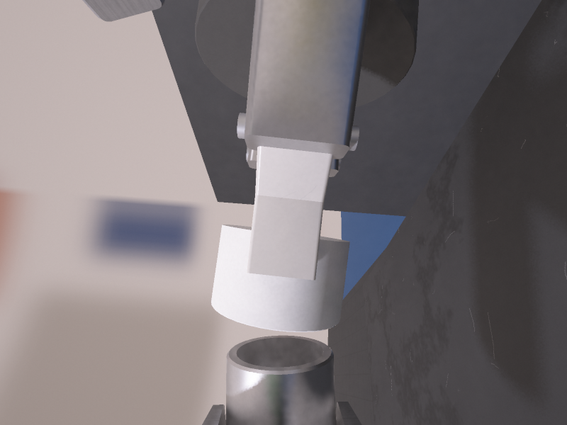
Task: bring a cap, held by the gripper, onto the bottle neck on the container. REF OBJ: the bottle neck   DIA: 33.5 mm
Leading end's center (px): [275, 307]
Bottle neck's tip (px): [280, 350]
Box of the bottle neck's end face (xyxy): [228, 335, 331, 370]
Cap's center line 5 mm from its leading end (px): [278, 291]
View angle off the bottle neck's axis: 72.1°
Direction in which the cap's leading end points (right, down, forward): [-0.13, 0.99, -0.04]
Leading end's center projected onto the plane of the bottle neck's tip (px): [276, 357]
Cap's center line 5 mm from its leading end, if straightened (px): [275, 290]

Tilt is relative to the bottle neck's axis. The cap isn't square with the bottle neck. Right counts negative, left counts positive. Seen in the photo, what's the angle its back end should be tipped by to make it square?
8.4°

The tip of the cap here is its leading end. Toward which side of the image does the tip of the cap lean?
Left

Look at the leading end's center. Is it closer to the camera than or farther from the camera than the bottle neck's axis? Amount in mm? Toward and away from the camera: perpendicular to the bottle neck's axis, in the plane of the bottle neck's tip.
Closer, 6.1 mm

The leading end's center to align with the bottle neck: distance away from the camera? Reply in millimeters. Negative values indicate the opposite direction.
+6.1

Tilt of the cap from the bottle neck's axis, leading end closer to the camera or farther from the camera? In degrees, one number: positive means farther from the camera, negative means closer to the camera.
+5.0

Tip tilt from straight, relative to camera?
5.0° away from the camera.
